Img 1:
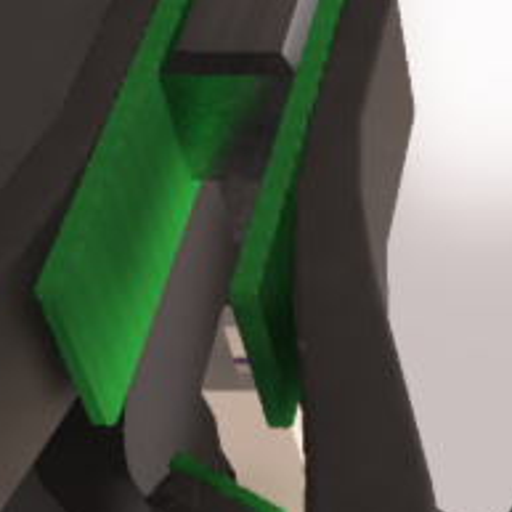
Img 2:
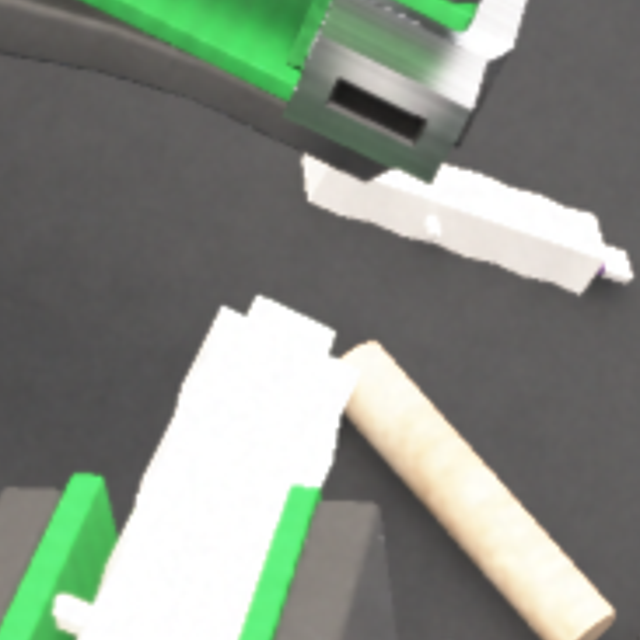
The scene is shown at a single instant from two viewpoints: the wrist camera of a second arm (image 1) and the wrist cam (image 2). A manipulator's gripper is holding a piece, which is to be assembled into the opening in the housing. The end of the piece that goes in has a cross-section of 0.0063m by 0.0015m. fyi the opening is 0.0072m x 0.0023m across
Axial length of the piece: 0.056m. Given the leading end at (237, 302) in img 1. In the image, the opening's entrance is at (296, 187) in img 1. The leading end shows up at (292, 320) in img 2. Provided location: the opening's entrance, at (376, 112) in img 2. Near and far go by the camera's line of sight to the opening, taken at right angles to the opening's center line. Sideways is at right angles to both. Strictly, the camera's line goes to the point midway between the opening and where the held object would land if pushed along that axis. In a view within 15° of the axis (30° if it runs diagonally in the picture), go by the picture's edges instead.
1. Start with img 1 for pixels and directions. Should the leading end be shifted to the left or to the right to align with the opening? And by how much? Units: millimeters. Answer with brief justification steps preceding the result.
Leading end at (237, 302), opening at (296, 187)
Gap along the axis ≈ 18.1 mm
Pushed straight in, it lands at (200, 184)
Its miss has a component of 91.0 px to the left
Scale that way ≈ 11.09 px/mm
Offset = 91.0 / 11.09 = 8.2 mm
=> right, 8.2 mm
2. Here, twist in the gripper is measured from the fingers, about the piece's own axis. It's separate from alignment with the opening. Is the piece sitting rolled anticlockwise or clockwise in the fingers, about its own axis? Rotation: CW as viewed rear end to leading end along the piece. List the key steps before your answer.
Across its leading end, its midline runs from (230, 302) to (244, 302)
Square in the fingers, that would run from (232, 299) to (243, 305)
So it's rolled about 29° clockwise
=> clockwise
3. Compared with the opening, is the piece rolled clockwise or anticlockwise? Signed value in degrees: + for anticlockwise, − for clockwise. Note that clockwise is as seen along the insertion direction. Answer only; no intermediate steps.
-1
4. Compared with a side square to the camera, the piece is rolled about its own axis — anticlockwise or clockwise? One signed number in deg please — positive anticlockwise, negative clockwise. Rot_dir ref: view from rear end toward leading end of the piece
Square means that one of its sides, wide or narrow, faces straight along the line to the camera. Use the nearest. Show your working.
Across its leading end, its midline runs from (230, 302) to (244, 302)
Square to the camera, that would run from (230, 304) to (244, 299)
So it's rolled about 25° anticlockwise
=> 25
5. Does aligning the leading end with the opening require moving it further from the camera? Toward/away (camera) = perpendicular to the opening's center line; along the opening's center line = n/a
no
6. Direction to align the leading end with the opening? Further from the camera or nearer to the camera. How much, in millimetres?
nearer, 4.0 mm
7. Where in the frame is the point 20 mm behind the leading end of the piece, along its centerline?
(272, 413)
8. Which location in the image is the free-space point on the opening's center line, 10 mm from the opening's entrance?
(313, 255)
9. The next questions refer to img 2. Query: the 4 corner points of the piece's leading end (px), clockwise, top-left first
(257, 295), (334, 331), (327, 344), (250, 308)
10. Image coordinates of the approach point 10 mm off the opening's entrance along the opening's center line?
(353, 175)
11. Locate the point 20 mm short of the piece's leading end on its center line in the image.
(231, 483)
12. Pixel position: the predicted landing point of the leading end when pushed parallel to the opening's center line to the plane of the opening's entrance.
(338, 198)
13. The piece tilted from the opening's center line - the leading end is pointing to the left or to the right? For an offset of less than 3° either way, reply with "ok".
ok
